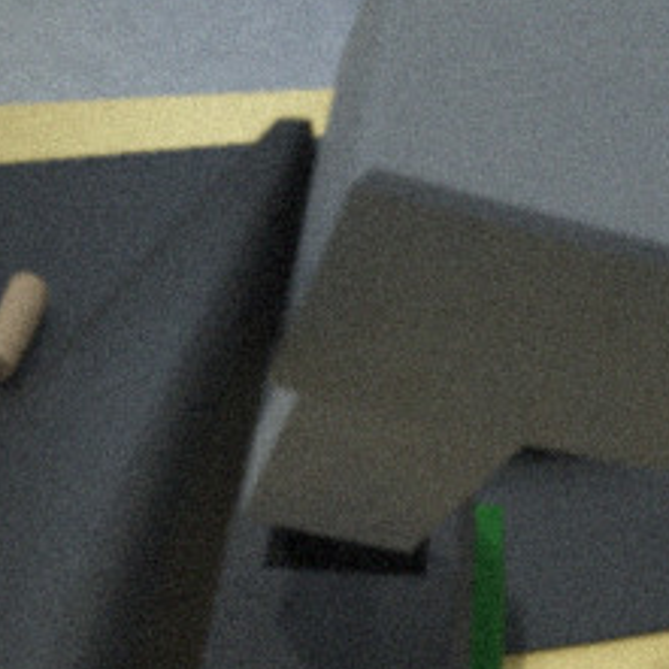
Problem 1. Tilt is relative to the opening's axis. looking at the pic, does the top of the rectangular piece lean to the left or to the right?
right
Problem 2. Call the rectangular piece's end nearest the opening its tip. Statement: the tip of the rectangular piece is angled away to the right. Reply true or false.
false
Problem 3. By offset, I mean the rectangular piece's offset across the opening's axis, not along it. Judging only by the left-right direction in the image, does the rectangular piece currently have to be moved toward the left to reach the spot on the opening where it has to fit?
No
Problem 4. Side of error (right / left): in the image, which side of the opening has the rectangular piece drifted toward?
Left
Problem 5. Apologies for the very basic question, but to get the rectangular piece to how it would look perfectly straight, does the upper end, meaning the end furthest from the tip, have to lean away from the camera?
Yes
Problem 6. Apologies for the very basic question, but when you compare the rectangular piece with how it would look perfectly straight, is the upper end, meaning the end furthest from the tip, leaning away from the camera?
No
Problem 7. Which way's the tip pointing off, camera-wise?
Away from the camera.
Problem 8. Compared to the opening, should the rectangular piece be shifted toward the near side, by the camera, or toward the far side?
Toward the far side, 5 mm.
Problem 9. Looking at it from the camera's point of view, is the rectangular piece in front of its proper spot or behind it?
front
